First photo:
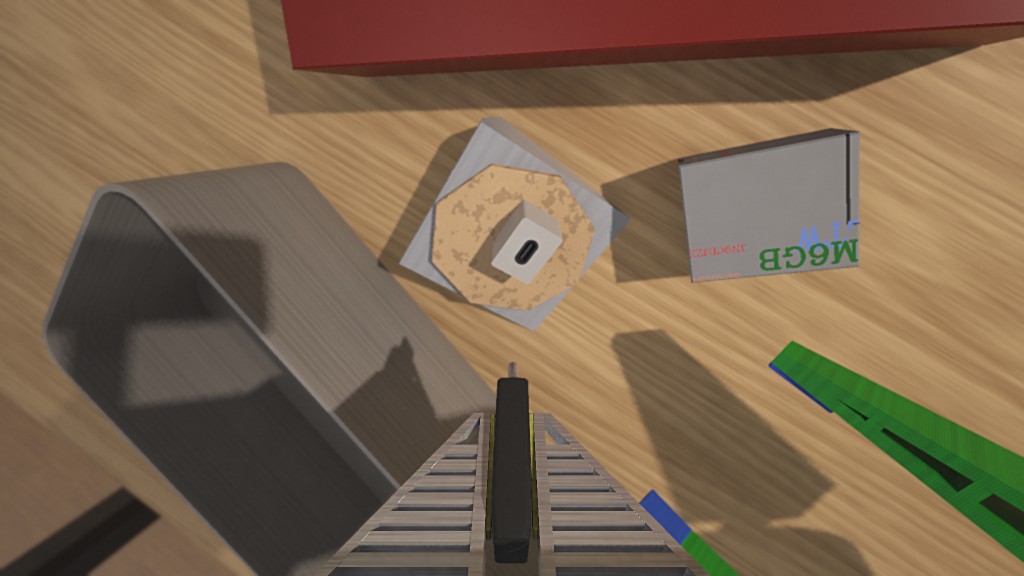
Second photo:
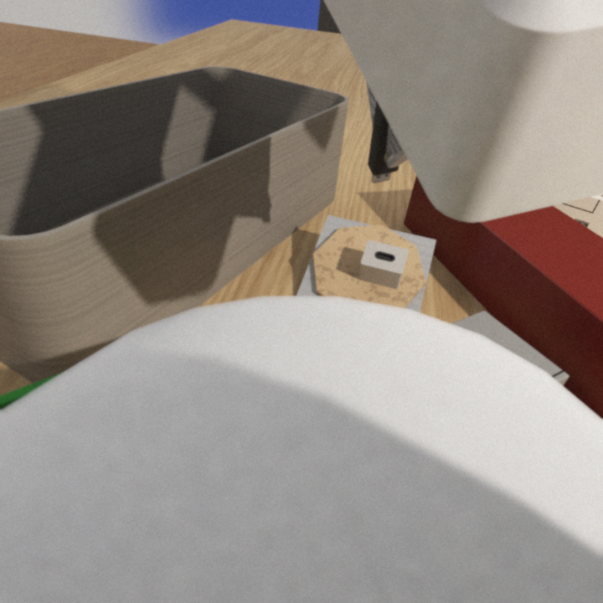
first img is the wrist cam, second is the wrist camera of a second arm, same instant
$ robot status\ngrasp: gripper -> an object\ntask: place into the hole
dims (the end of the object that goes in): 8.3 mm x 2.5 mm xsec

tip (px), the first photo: (512, 373)
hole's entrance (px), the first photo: (526, 252)
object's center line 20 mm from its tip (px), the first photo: (512, 435)
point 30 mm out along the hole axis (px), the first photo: (528, 303)
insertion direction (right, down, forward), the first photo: [0.00, -0.56, 0.83]
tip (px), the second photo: (380, 180)
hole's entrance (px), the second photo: (384, 256)
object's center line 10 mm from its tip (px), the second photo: (383, 162)
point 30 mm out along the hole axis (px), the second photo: (393, 218)
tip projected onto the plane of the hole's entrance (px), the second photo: (368, 252)
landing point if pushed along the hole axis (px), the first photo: (513, 269)
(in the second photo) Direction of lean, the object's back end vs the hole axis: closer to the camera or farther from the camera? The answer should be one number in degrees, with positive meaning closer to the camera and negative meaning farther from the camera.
-0.7
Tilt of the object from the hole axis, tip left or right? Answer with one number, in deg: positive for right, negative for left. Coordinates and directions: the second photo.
-0.5
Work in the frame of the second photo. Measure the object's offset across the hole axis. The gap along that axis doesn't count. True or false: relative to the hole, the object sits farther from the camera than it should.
True
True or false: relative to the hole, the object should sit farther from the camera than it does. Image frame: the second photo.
False
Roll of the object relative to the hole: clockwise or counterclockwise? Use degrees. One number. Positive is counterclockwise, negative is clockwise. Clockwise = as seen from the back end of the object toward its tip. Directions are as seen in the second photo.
32.5
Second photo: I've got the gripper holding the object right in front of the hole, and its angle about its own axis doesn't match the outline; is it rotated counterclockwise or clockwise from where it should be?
It's rotated 32.5° counterclockwise from where it should be.
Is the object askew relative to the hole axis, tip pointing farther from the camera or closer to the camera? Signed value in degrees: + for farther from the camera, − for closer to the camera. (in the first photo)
0.8
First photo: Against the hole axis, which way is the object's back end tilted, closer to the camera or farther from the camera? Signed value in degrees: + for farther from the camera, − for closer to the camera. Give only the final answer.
-0.8
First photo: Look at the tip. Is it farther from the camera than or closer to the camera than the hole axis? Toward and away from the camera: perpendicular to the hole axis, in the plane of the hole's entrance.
farther
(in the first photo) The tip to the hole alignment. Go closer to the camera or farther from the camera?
closer
